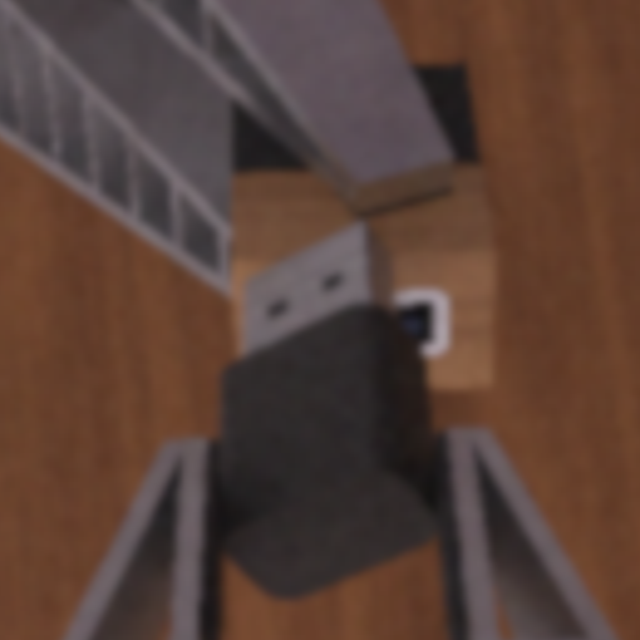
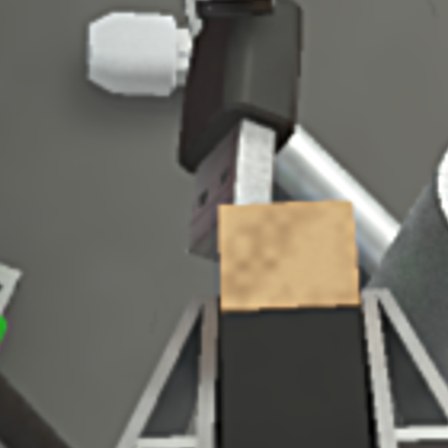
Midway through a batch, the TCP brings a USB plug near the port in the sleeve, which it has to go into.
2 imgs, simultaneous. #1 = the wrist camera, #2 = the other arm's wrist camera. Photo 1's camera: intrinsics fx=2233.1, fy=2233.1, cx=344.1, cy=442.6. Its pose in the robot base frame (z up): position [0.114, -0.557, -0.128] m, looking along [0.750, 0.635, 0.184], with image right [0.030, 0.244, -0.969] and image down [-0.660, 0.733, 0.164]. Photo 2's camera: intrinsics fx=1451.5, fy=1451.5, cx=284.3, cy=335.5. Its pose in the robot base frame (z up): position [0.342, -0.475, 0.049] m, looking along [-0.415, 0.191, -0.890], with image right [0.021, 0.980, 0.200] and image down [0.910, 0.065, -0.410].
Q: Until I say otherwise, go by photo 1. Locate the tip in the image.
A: (317, 266)
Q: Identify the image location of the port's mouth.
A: (364, 325)
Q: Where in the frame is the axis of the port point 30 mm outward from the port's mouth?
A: (380, 569)
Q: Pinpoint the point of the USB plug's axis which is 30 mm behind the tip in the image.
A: (331, 534)
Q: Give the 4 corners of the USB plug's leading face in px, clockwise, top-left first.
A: (241, 280), (364, 218), (392, 253), (271, 313)
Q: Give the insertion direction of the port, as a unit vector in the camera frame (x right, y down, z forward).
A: [-0.03, -0.65, 0.76]
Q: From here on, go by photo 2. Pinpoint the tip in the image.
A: (227, 236)
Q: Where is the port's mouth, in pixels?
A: (288, 255)
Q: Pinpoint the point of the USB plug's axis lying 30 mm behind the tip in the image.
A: (245, 30)
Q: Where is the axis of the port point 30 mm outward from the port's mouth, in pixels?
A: (279, 50)
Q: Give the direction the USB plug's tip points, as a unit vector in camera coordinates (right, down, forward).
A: [-0.06, 0.88, -0.48]
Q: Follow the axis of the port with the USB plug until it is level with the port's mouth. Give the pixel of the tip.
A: (227, 240)
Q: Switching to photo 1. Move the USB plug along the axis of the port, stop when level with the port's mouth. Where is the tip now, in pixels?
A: (316, 262)
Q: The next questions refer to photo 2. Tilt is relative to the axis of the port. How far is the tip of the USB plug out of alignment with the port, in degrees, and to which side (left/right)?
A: 5 degrees, left
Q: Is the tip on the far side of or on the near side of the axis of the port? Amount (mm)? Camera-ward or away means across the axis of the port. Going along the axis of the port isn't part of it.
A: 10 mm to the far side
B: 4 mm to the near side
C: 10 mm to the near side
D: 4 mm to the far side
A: B
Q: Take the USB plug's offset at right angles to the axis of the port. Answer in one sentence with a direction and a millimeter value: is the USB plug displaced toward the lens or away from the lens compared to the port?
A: It is displaced 4 mm toward the lens.
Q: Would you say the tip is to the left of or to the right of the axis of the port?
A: left
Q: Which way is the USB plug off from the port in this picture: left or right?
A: left
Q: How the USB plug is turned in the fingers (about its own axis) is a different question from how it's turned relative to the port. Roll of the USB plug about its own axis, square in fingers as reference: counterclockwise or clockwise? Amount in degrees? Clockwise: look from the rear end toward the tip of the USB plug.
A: counterclockwise, 30 deg
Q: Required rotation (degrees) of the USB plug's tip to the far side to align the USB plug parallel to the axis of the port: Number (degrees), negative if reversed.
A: 0
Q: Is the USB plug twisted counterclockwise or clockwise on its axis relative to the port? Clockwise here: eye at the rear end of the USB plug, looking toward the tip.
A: counterclockwise
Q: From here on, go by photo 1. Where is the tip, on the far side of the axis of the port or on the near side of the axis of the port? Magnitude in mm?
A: near side, 7 mm
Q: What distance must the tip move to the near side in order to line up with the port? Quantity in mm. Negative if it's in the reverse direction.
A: -7
